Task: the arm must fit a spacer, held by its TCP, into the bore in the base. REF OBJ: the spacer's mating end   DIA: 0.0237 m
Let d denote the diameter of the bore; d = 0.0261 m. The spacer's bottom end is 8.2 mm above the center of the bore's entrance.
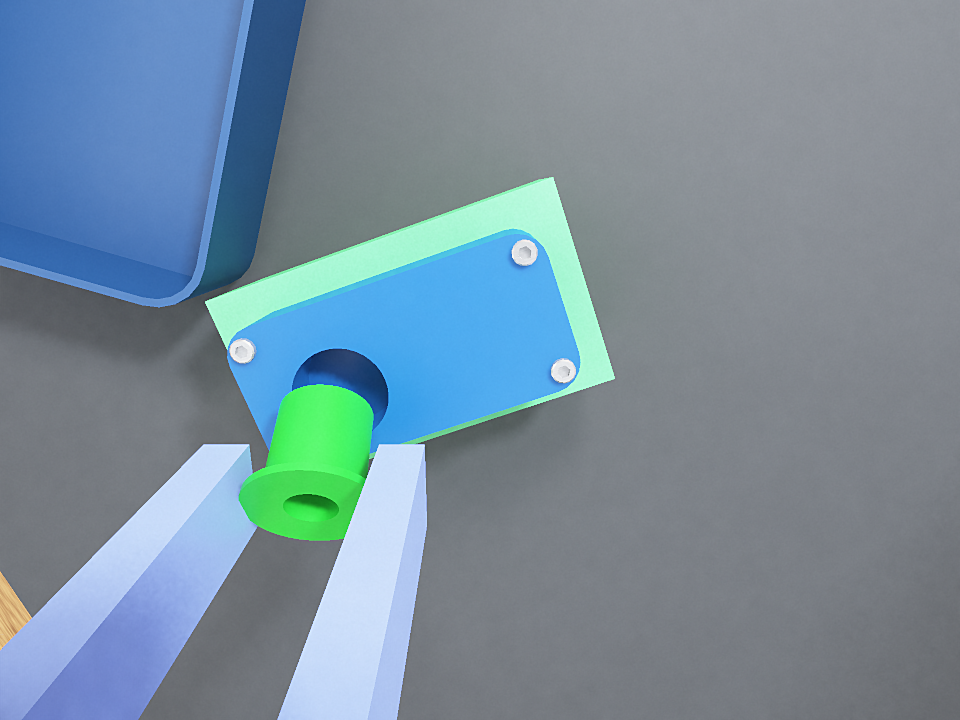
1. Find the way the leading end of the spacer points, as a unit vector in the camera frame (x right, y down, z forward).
[-0.03, -0.73, 0.68]
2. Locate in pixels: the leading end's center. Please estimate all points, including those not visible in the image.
[327, 414]
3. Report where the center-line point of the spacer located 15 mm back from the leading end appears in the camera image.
[318, 463]
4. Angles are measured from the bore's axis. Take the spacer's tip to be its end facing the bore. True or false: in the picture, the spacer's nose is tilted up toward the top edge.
True
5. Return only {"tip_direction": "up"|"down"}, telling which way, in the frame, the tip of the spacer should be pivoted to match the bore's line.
{"tip_direction": "down"}
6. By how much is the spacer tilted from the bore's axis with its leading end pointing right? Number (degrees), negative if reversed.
-2
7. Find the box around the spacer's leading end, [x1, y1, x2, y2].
[279, 384, 373, 440]
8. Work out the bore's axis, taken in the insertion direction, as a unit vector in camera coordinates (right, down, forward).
[0.00, -0.25, 0.97]
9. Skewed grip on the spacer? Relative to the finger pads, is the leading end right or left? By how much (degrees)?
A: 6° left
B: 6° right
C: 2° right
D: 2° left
D
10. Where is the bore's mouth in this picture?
[340, 395]
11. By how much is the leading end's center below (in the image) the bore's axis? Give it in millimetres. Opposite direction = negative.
2.4
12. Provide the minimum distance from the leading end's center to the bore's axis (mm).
3.0
